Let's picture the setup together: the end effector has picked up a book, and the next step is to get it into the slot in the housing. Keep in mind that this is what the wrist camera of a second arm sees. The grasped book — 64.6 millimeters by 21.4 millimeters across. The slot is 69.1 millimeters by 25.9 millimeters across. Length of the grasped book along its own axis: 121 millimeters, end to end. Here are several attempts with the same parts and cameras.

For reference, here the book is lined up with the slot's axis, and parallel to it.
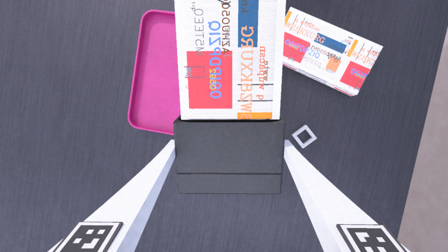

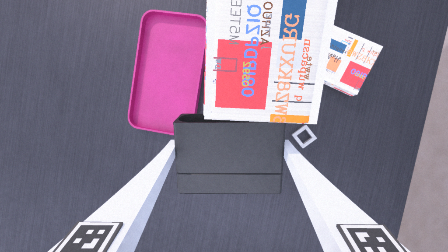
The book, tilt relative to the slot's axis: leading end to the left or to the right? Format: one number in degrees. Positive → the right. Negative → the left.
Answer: -4
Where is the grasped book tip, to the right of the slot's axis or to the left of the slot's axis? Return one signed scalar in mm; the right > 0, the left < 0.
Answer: 18.0
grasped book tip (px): [257, 117]
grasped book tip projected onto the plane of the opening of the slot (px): [257, 124]
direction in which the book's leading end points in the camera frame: [-0.05, 0.96, 0.28]

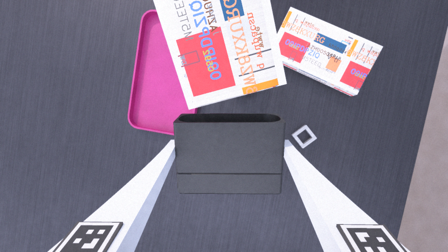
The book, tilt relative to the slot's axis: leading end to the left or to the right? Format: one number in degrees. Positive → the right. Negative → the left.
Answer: 15
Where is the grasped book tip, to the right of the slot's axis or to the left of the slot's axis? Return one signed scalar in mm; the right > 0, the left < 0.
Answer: 4.4
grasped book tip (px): [235, 94]
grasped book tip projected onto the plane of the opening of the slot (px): [235, 117]
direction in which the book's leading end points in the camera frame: [0.27, 0.93, 0.27]

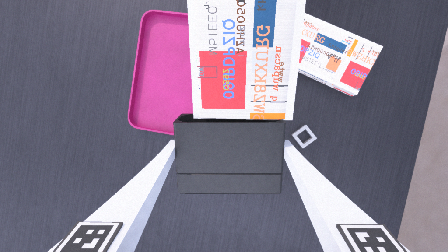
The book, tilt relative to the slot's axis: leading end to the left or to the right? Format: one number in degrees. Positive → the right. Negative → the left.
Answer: -1
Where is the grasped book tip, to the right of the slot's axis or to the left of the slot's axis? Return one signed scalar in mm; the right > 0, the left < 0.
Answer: 8.4
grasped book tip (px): [241, 114]
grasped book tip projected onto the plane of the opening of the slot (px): [241, 117]
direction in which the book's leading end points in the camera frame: [0.00, 0.93, 0.38]

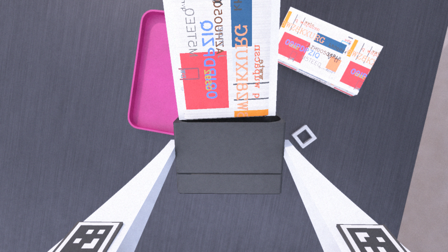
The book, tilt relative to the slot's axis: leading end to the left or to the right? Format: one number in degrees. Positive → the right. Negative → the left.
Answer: 2
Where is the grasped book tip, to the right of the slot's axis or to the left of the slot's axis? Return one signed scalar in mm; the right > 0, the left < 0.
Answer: -2.1
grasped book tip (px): [226, 112]
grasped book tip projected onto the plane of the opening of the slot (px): [226, 116]
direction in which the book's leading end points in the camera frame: [0.05, 0.91, 0.40]

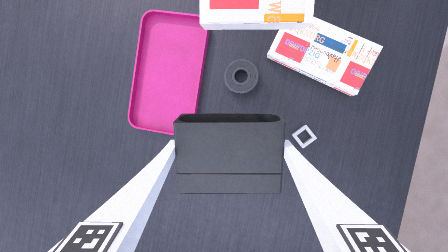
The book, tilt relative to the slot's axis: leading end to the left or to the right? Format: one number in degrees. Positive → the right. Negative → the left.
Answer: -1
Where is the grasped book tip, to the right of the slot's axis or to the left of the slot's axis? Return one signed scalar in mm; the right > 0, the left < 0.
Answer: 15.0
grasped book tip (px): [253, 26]
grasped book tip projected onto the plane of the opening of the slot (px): [251, 118]
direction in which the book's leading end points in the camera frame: [-0.01, 0.98, 0.22]

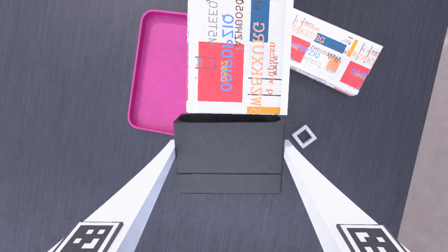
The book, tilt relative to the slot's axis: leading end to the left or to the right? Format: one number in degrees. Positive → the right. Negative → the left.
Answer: -2
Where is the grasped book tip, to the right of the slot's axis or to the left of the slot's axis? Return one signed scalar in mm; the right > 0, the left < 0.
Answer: 4.0
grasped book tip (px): [235, 113]
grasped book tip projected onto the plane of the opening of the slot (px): [235, 118]
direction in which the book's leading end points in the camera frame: [-0.03, 0.99, 0.10]

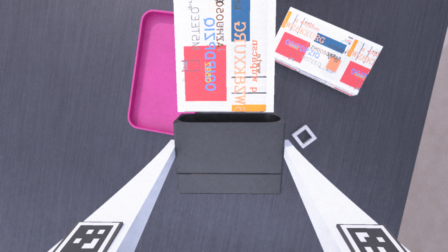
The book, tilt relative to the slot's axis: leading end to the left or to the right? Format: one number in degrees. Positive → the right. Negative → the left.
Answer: 0
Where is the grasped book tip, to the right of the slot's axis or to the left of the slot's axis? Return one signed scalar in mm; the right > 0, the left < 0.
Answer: -2.7
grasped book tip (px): [225, 110]
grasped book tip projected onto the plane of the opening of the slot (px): [225, 116]
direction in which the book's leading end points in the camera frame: [0.01, 0.99, 0.15]
